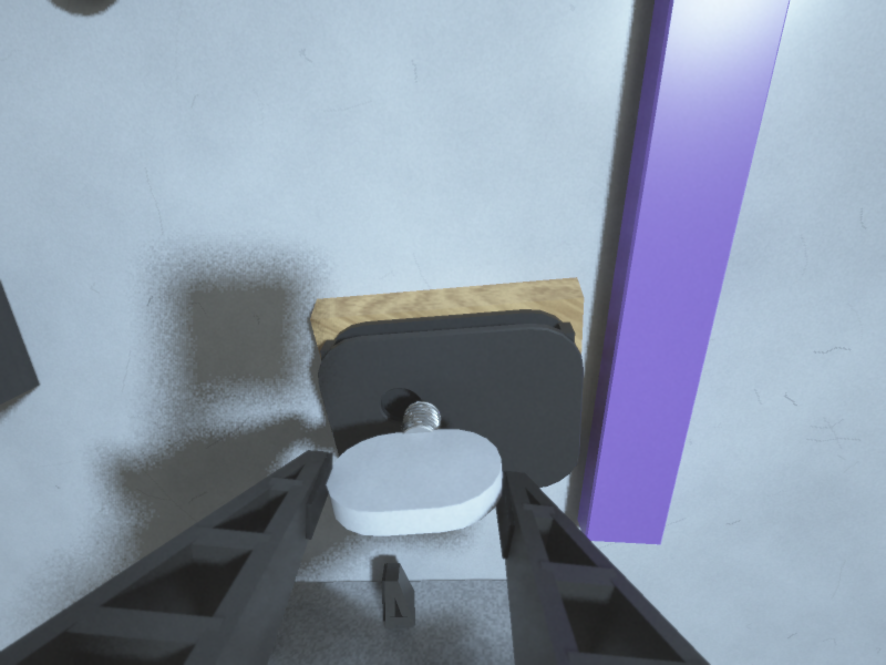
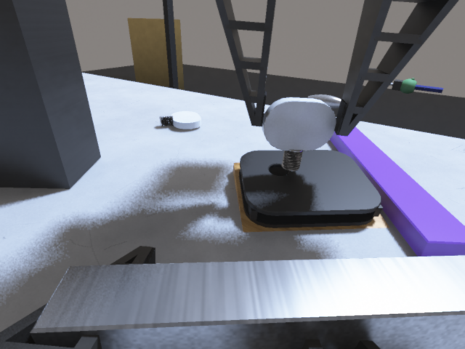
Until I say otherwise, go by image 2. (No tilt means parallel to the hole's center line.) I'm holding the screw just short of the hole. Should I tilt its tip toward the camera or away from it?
Away from the camera.
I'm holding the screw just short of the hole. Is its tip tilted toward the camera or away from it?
Toward the camera.
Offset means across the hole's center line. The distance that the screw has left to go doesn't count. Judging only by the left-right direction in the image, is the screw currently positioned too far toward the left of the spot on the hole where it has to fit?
No
